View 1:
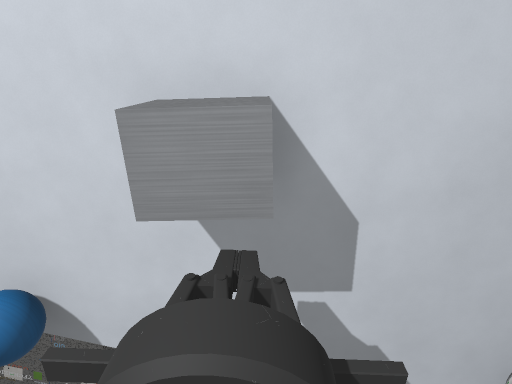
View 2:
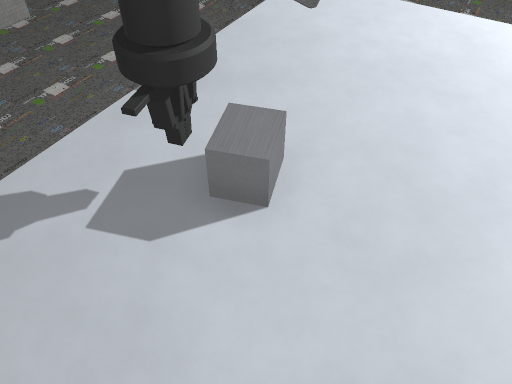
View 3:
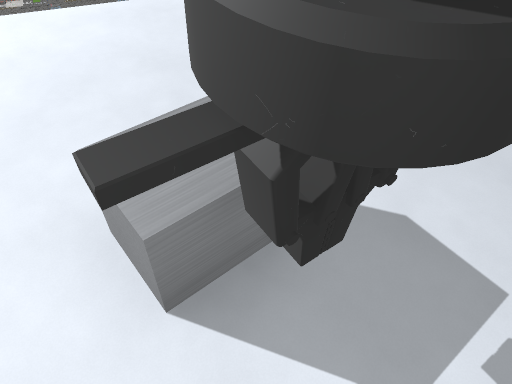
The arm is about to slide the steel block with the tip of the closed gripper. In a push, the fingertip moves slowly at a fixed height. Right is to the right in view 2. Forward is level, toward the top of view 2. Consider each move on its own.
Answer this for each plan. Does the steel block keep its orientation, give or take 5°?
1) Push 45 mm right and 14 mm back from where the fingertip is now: No
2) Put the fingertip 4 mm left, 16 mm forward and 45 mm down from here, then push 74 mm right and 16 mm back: Yes
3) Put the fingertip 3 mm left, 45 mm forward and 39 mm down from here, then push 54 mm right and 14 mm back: No
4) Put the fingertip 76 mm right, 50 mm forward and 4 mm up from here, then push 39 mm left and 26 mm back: No
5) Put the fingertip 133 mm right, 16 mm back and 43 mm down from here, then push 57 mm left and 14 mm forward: Yes
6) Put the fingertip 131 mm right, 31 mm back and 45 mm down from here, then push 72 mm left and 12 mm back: No
